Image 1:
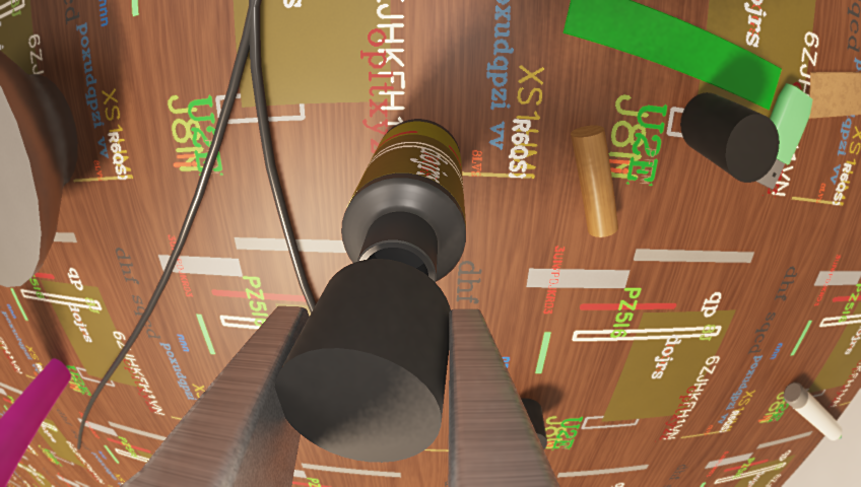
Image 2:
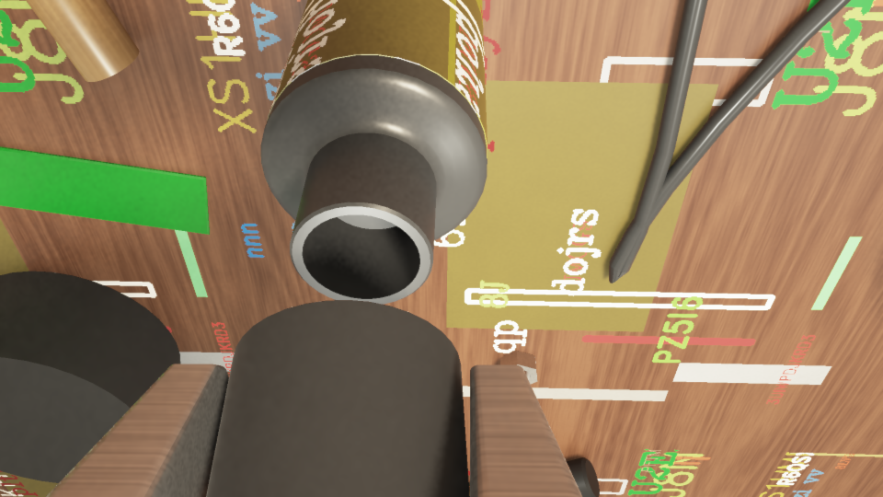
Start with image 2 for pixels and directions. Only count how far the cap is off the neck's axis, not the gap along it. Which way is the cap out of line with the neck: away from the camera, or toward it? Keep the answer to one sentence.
It is out of line away from the camera.
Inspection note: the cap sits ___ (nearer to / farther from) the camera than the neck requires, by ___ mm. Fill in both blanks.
Farther from, 1.4 mm
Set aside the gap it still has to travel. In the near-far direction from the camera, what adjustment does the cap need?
Move it nearer the camera.
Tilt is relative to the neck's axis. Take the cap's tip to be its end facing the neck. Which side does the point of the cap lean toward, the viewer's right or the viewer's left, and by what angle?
The viewer's left, 4°
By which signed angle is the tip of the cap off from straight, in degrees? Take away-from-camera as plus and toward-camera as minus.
-2°
